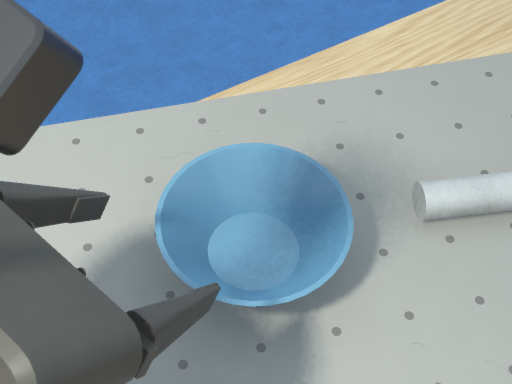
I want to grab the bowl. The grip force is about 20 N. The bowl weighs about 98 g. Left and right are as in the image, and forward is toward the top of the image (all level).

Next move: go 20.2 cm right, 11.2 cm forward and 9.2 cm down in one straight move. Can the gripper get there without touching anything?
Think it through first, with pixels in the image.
Path of the gripper's tip: [155, 249] to [457, 188]
Height above the table: 9.7 cm to 0.5 cm
After 15.6 cm, a finger hits the bowl at [320, 169].
Answer: No
